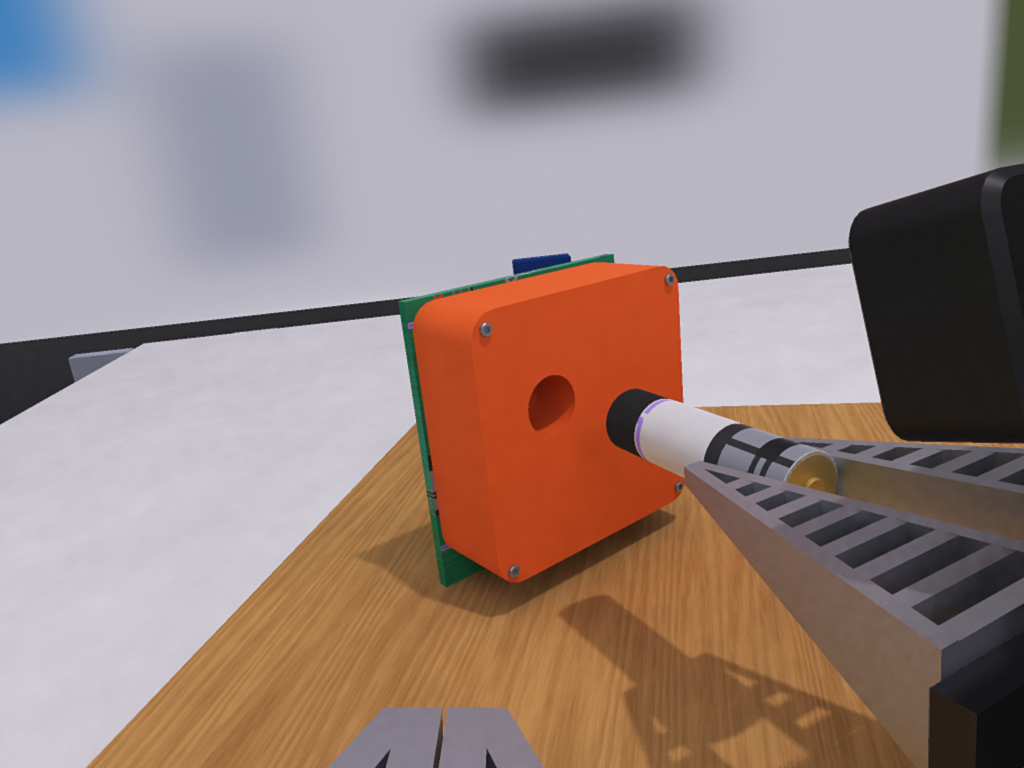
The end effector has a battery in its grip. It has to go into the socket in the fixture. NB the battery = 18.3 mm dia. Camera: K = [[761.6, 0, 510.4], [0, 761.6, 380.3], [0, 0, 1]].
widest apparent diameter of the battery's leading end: 62 px
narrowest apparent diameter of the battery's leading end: 48 px
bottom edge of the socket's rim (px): [543, 435]
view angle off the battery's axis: 40°
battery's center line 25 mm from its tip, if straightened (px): [699, 437]
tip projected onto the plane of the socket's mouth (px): [554, 398]

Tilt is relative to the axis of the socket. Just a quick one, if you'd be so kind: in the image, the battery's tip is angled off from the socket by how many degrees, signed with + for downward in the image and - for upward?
-4°
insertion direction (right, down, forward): [-0.62, -0.16, 0.77]
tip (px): [630, 418]
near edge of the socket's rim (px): [529, 399]
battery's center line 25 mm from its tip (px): [688, 441]

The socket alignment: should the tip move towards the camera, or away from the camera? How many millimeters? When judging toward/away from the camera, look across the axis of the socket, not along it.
0.0 mm

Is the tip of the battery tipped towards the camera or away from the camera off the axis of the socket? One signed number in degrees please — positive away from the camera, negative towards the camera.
+9
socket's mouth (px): [552, 405]
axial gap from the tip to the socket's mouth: 33.9 mm
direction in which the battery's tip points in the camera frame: [-0.47, -0.20, 0.86]
